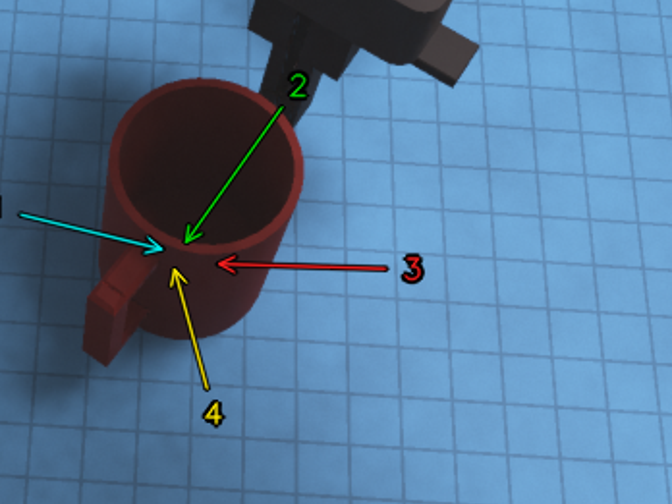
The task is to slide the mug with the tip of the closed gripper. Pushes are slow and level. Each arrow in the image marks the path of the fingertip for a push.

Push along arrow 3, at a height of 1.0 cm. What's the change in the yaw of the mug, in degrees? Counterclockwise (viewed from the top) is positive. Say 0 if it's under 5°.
0
